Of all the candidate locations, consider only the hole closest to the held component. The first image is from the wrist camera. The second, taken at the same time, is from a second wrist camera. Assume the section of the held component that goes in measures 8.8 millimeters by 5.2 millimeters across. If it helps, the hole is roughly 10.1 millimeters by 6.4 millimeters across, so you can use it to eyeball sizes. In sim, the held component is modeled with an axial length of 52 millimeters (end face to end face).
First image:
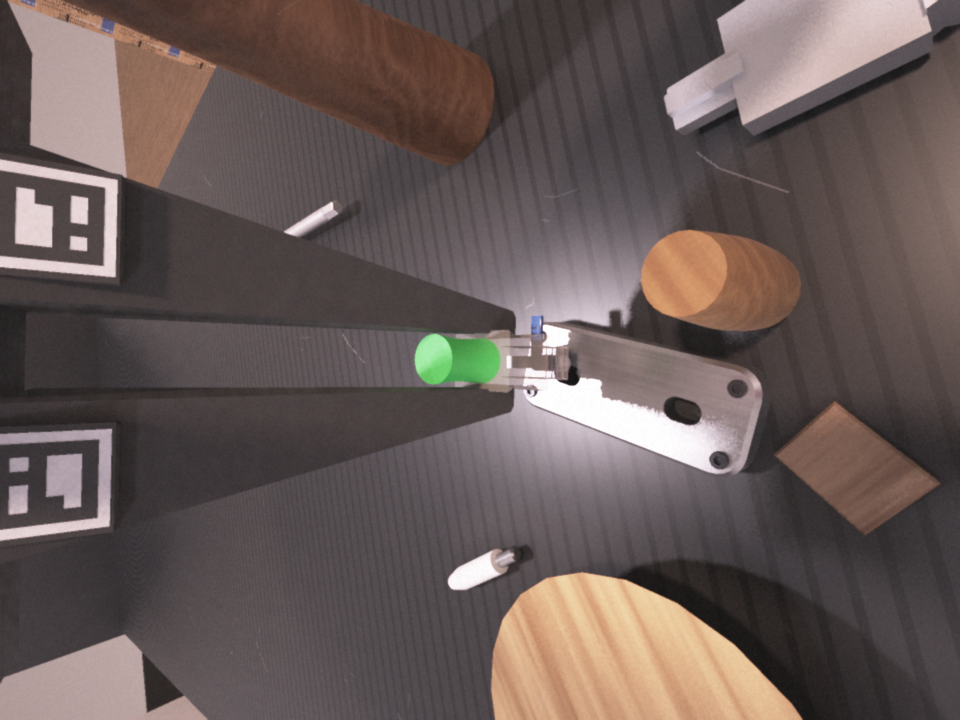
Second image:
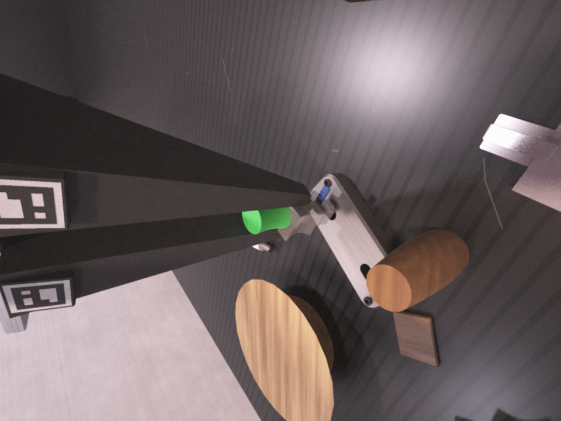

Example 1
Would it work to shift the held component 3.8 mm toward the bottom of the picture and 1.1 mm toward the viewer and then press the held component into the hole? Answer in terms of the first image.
Not yet. Swing the held component's tail end 4° toward the bottom of the picture, pivoting on its tip. Turn it 13° clockwise, as seen from its tail end. Then make that move, and push it straight in.

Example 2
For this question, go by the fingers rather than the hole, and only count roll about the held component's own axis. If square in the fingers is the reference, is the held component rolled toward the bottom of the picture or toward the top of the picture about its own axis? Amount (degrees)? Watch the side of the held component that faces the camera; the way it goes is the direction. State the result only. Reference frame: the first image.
0°
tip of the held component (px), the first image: (560, 363)
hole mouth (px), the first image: (566, 374)
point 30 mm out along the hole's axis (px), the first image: (505, 380)
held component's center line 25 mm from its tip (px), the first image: (507, 361)
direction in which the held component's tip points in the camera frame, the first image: [0.72, 0.02, 0.69]
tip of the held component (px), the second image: (329, 205)
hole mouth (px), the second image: (329, 211)
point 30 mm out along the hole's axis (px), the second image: (290, 222)
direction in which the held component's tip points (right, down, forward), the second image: [0.75, -0.12, 0.65]
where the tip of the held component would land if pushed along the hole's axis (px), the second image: (331, 205)
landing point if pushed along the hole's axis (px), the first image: (563, 363)

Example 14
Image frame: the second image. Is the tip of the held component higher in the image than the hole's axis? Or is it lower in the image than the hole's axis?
higher

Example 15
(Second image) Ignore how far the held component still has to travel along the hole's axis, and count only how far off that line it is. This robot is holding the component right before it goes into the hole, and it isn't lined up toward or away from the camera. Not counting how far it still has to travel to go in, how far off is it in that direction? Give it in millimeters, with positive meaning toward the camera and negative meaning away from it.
+2.2 mm

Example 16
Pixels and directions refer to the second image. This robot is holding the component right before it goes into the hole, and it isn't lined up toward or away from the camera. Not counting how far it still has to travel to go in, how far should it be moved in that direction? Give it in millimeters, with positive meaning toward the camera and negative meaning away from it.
-2.2 mm
